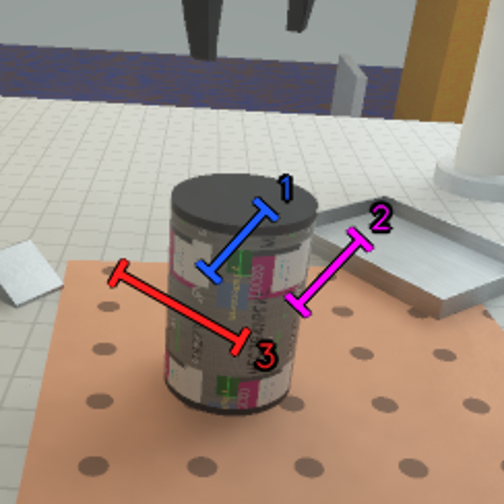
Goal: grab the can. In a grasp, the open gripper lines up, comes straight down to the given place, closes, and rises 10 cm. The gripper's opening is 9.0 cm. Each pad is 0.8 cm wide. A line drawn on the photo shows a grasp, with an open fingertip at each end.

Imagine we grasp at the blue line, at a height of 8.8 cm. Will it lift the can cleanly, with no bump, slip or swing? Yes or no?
Yes
